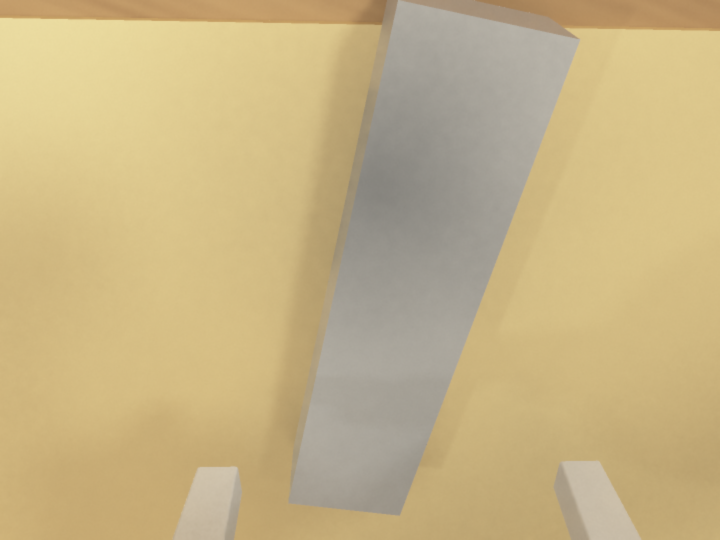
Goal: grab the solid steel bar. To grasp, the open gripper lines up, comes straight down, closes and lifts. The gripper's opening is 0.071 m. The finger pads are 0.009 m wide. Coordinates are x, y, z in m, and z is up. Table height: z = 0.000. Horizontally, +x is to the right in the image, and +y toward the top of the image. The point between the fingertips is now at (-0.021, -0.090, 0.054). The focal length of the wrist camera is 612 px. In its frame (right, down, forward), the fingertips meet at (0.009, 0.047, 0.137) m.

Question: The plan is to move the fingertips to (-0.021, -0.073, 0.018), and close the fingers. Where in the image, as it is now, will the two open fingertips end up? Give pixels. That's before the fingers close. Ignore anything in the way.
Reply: (255, 320) and (529, 316)

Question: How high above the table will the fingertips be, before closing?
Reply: 0.018 m

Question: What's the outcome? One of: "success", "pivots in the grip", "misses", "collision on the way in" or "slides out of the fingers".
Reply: success
